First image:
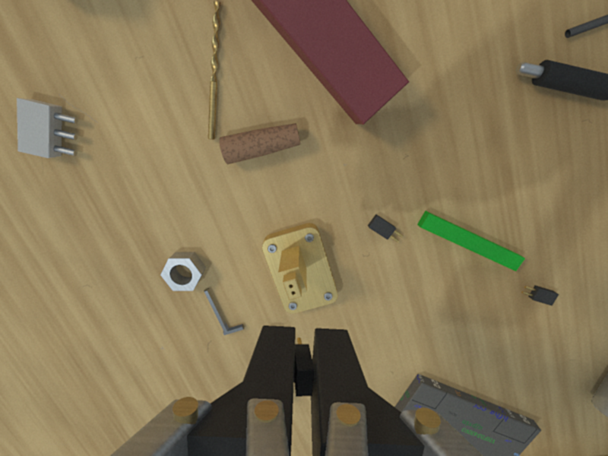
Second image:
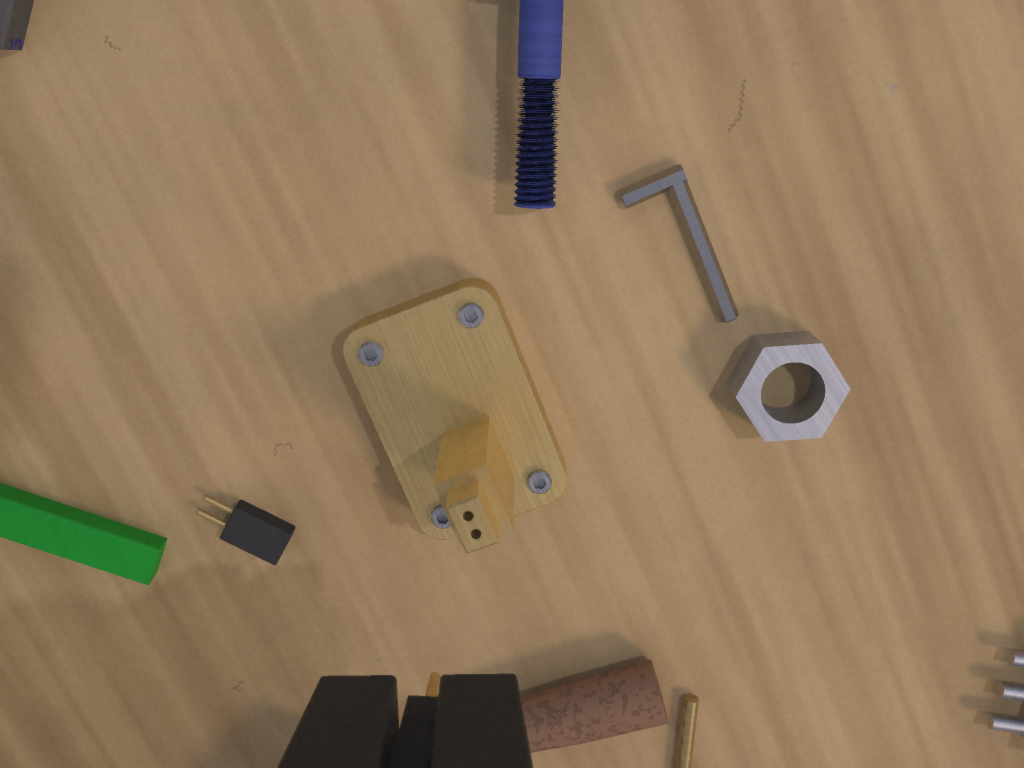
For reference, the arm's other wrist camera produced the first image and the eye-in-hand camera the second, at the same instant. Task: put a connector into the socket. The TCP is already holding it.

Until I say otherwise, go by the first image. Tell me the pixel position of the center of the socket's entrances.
[292, 289]
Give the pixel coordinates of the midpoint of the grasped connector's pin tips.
[298, 344]
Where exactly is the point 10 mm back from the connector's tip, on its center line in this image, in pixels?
[301, 362]
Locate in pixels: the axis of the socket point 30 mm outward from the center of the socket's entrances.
[289, 330]
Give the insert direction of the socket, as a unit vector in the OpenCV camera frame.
[0.00, -0.30, 0.95]
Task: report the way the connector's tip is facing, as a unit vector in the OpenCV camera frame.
[-0.10, -0.19, 0.98]
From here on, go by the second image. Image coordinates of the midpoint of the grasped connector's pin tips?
[435, 686]
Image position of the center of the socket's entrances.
[471, 525]
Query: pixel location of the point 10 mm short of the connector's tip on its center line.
[423, 740]
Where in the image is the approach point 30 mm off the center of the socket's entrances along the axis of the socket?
[464, 613]
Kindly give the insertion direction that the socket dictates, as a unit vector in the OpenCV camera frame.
[0.00, -0.28, 0.96]
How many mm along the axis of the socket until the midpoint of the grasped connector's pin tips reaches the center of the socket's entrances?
42.7 mm
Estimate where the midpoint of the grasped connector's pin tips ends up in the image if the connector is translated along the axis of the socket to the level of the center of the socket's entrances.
[453, 547]
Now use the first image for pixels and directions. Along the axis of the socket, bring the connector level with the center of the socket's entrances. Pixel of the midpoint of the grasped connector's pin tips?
[300, 282]
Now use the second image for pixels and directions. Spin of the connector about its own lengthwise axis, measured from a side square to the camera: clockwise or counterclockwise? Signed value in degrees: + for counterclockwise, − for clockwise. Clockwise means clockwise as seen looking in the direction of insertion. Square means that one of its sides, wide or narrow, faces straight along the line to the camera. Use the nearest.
13.5
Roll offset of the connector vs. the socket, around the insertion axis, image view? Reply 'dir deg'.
cw 20.5
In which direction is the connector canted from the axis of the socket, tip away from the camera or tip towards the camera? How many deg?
7.7 degrees towards
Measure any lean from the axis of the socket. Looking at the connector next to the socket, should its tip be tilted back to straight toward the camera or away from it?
Its tip should be tilted back away from the camera.
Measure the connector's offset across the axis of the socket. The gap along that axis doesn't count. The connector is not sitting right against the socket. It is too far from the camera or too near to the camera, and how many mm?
Too far from the camera, by 4.3 mm.
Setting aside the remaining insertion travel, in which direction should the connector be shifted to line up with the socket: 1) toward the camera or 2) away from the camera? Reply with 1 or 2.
1
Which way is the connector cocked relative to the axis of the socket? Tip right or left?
Right
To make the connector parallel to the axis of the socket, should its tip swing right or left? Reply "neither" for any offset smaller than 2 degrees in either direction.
Left
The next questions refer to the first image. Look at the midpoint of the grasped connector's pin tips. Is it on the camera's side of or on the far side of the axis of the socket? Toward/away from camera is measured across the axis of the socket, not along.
Camera's side
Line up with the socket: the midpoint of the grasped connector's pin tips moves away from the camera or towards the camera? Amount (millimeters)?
3.8 mm away
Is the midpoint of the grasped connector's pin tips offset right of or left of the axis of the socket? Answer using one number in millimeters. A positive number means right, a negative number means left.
3.3
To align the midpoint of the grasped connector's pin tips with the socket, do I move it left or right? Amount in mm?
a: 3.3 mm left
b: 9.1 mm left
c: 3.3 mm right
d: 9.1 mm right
a
